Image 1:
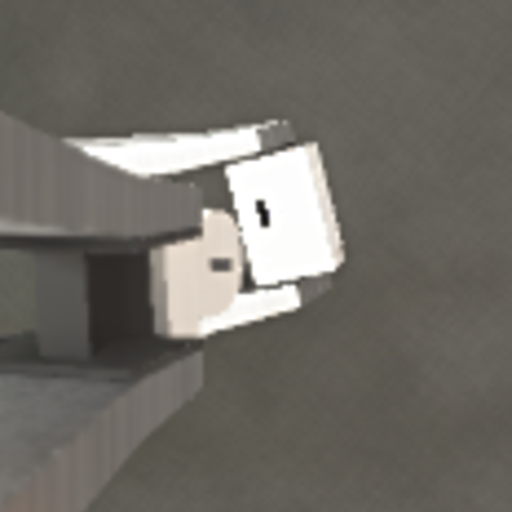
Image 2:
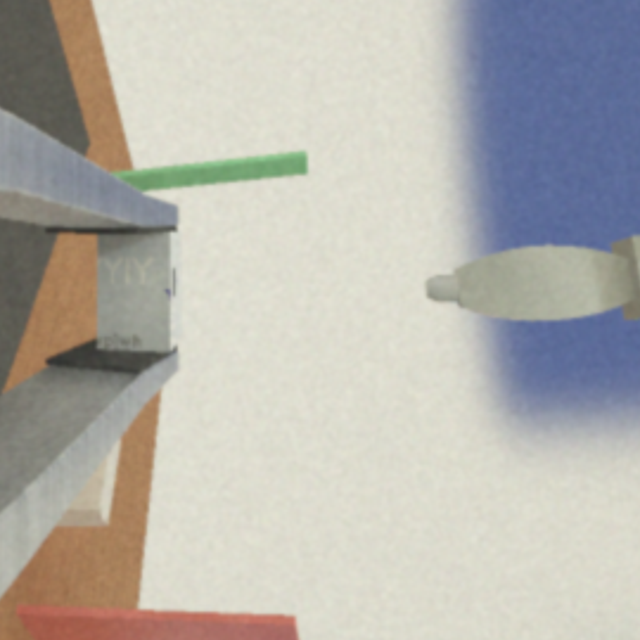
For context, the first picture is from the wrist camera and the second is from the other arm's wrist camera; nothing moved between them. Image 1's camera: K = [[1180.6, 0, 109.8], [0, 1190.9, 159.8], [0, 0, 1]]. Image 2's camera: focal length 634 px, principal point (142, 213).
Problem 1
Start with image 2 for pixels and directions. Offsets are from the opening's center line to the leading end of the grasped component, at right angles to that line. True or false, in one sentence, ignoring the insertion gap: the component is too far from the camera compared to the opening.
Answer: True, it is too far from the camera.
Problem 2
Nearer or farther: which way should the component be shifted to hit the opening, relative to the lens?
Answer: Nearer
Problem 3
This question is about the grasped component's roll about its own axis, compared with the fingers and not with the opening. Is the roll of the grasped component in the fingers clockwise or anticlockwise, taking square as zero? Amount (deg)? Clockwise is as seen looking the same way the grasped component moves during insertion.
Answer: Unclear from this view: probably between 2° clockwise and 35° anticlockwise. A closer look or another angle would help.
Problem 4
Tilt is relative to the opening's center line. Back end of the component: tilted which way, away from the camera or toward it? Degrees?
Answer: Toward the camera, 4°
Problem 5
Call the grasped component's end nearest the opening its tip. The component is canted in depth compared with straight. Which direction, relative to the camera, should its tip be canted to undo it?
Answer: Toward the camera
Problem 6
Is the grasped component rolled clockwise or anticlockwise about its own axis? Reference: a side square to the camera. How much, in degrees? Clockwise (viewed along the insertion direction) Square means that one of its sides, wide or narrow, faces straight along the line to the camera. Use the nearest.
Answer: Can't tell exactly from this view: somewhere between 17° clockwise and 23° anticlockwise. A closer look or another angle would help.
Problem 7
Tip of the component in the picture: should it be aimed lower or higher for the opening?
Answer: higher
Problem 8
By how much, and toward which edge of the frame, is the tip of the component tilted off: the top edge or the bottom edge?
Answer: 4° toward the bottom edge
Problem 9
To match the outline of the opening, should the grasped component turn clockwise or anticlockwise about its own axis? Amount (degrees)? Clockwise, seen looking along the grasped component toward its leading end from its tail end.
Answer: Unclear from this view: probably between 4° anticlockwise and 42° anticlockwise. I'd look again from closer, or from another side.
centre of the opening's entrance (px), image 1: (263, 213)
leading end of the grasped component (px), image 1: (243, 251)
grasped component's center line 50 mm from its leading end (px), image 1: (125, 285)
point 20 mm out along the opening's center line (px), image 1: (242, 226)
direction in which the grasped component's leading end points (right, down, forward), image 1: [0.39, -0.01, 0.92]
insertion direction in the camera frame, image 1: [0.32, -0.08, 0.94]
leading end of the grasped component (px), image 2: (425, 289)
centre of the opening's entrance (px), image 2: (174, 282)
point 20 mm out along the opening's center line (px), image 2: (267, 284)
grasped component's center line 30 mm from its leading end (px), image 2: (585, 281)
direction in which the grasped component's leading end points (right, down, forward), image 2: [-0.96, 0.09, 0.26]
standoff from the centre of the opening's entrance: 53 mm
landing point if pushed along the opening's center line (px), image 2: (178, 283)
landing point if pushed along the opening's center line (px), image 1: (298, 211)
